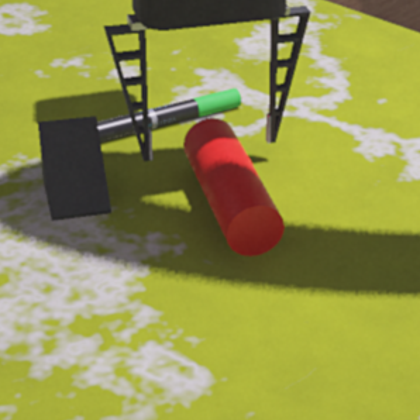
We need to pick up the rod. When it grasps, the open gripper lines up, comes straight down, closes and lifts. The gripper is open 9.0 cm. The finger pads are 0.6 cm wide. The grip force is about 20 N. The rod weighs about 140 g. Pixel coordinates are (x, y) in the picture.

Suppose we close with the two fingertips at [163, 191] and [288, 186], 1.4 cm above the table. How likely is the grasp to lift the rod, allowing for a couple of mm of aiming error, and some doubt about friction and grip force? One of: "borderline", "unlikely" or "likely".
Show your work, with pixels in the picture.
Way in: clear.
The fingers overlap it by 2.6 cm from their tips.
Width at the pads: 4.1 cm
Once gripped, the pads press on it about 10° from head-on.
Weight: about 140 g
Center of mass: [231, 183], 0.2 cm horizontally from the middle of where it's gripped
The pads can hold that.
Answer: likely
